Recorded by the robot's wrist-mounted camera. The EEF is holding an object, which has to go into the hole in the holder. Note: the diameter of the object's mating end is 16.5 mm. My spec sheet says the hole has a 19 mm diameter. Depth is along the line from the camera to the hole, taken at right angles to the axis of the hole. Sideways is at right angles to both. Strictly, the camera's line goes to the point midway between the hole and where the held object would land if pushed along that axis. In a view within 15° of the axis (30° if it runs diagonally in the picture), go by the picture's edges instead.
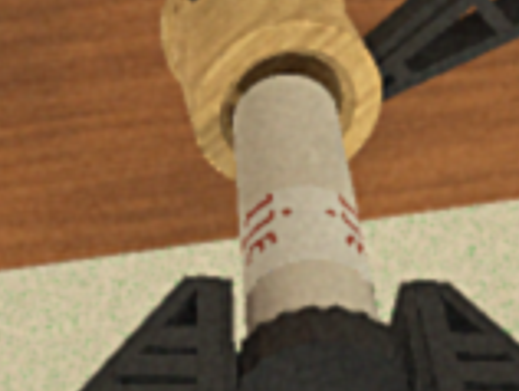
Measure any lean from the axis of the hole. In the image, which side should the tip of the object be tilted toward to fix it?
Left
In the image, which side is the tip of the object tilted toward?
Right
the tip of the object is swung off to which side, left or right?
right
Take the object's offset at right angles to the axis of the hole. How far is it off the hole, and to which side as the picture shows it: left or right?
0.9 mm to the left
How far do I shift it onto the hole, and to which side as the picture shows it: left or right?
0.9 mm to the right
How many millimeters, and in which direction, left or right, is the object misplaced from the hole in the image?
0.9 mm, left
